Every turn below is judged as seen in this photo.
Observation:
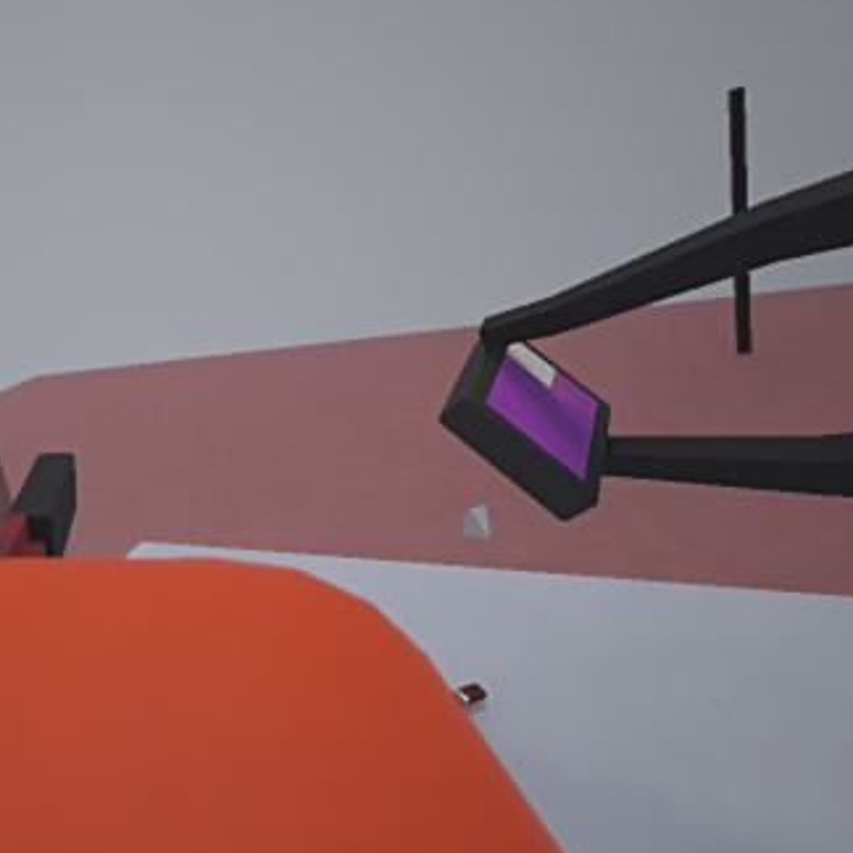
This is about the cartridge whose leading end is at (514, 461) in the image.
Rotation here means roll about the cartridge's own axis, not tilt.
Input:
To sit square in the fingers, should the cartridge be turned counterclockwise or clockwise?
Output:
clockwise
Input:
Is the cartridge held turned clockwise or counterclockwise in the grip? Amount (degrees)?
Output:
counterclockwise, 31°
